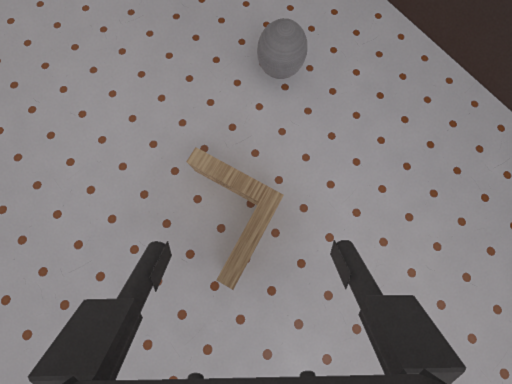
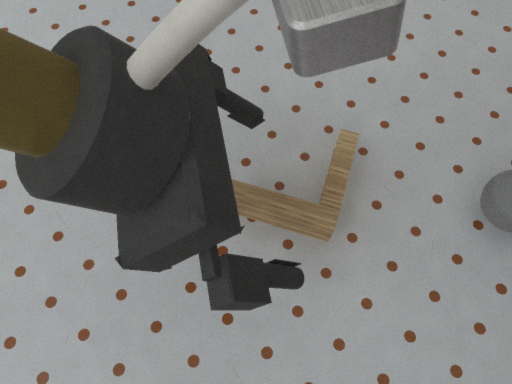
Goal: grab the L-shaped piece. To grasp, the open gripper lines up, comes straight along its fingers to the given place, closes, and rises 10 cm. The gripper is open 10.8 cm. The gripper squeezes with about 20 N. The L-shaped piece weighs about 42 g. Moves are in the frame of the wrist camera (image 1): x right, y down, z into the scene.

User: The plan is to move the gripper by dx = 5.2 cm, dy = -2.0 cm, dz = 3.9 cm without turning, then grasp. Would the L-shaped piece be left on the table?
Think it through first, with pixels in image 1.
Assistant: Open fingertips: [250, 212] and [375, 212]
Their height above the table: 2.2 cm
Way in: a finger hits the L-shaped piece at [249, 230].
Answer: Yes

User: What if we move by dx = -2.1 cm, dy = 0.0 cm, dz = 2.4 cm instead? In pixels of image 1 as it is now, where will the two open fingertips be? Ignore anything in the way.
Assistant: [156, 240] and [294, 239]
